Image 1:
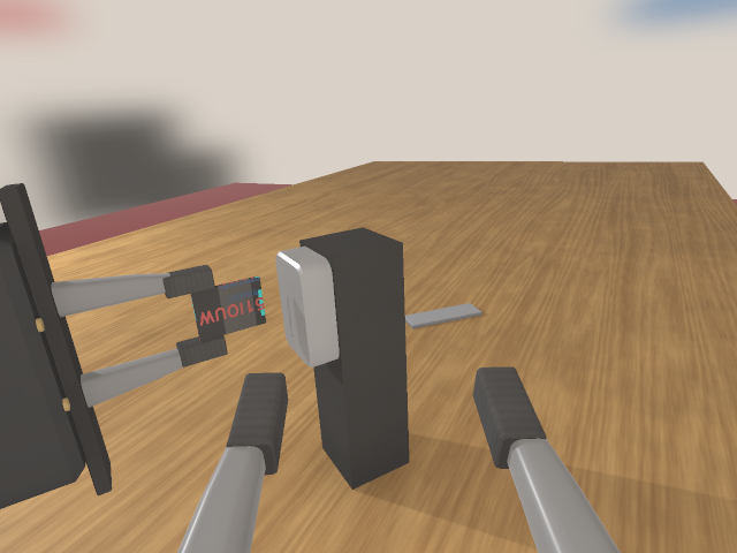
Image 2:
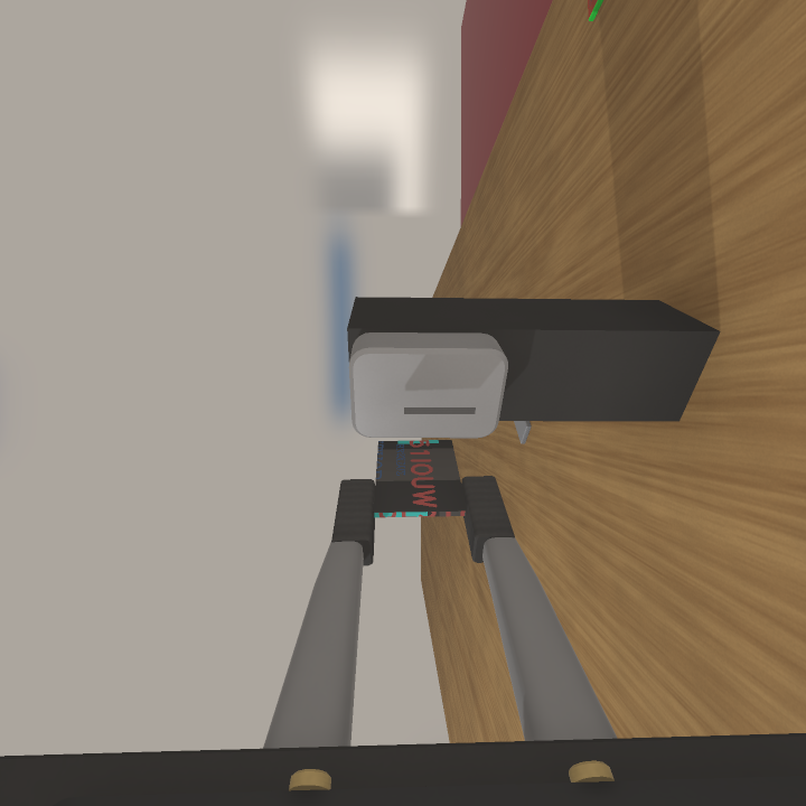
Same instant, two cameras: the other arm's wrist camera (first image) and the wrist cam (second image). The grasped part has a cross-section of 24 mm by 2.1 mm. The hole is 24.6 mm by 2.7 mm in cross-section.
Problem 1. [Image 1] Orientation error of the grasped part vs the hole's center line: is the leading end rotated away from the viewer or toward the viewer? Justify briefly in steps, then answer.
If it were straight, the grasped part would be seen about 76° from end-on
It's seen about 74° from end-on
Its rear end leans 76 - 74 = 2° toward the viewer, so its leading end points away from the viewer
=> away

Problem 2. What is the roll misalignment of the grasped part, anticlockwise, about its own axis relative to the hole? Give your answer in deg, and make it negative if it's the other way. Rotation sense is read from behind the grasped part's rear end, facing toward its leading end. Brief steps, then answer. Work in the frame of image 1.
Across its leading end, its midline runs from (259, 276) to (265, 322)
Matched to the hole, that would run from (259, 276) to (265, 321)
So it's rolled about 2° anticlockwise
=> 2

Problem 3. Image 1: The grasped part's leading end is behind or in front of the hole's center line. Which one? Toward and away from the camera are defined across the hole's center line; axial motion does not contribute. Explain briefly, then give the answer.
Image 1: leading end at (262, 299), hole at (289, 314)
Image 2: leading end at (415, 442), hole at (439, 410)
Let g be the gap along the axis, d the offset away from image 1's camera, and s the offset downward in image 1
s ≈ -10.5 mm
In image 1 it looks 10.6 mm out along the axis: 0.96 g + 0.28 d + 0.01 s = 10.6
In image 2 it looks 8.7 mm out along the axis: 0.55 g + 0.82 d - 0.16 s = 8.7
Solving: g = 10.8 mm, d = 1.3 mm
=> behind

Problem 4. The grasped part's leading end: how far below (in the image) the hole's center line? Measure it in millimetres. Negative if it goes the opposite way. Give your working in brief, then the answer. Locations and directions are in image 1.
Leading end at (262, 299), hole at (289, 314)
Gap along the axis ≈ 10.7 mm
Pushed straight in, it lands at (283, 294)
Its miss has a component of 21.2 px toward the top of the picture
Scale that way ≈ 2.03 px/mm
Offset = 21.2 / 2.03 = 10.4 mm
=> -10.4

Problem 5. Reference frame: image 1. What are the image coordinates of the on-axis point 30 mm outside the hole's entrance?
(228, 331)

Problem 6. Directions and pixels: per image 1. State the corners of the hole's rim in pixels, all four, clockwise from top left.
(285, 290), (287, 292), (293, 337), (291, 335)

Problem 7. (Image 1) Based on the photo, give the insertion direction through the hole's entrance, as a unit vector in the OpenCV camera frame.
[0.87, -0.22, 0.43]

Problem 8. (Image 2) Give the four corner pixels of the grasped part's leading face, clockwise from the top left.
(378, 440), (451, 439), (451, 444), (378, 446)

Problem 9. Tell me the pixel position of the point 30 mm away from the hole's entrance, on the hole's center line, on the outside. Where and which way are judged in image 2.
(451, 468)

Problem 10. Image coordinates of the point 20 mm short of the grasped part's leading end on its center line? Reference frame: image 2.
(417, 483)

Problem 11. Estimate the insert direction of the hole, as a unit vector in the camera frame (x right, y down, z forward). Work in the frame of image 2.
[-0.02, -0.51, 0.86]

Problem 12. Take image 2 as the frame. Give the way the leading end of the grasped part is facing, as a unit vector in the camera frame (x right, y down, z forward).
[-0.01, -0.48, 0.88]

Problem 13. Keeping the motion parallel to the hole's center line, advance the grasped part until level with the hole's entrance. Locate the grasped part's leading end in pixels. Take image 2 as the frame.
(413, 424)

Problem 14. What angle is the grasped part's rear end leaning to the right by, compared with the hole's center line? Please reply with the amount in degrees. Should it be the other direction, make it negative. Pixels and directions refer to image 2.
0
